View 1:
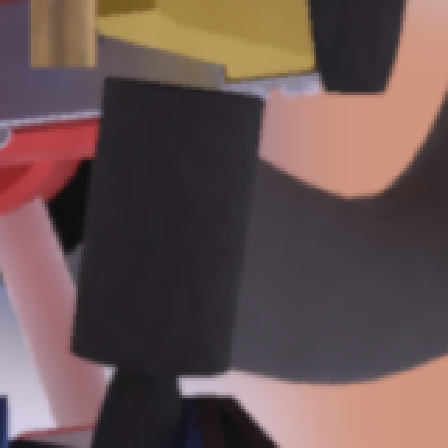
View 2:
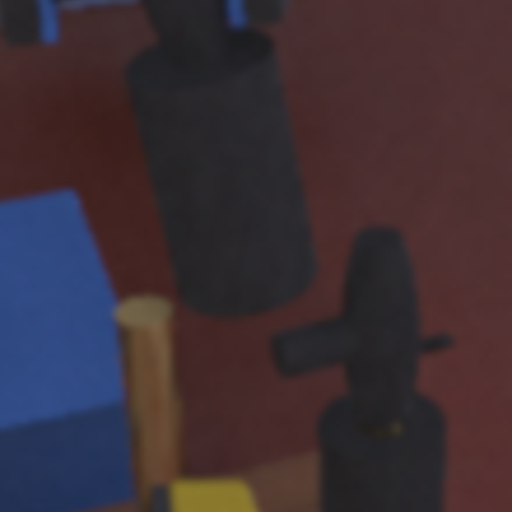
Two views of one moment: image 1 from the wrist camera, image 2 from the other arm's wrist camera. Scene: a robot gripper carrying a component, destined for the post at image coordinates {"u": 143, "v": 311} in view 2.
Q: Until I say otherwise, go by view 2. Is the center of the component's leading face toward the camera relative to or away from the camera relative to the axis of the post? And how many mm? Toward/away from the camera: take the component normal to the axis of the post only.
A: Away, 1.4 mm
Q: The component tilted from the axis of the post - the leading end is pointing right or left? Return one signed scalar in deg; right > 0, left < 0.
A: 7
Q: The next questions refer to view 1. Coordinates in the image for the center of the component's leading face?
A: (185, 86)
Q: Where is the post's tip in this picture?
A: (63, 67)
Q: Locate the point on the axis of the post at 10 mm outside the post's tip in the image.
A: (63, 179)
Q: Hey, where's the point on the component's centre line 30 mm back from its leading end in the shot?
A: (140, 418)
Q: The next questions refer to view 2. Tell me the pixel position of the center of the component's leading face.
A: (248, 281)
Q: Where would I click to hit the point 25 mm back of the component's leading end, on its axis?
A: (197, 53)
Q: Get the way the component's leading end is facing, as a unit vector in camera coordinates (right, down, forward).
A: [0.24, 0.85, 0.46]
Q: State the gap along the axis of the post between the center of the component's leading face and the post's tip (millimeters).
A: 1.6 mm
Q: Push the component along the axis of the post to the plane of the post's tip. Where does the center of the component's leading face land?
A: (249, 295)
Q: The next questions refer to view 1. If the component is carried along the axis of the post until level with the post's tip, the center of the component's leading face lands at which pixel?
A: (185, 67)
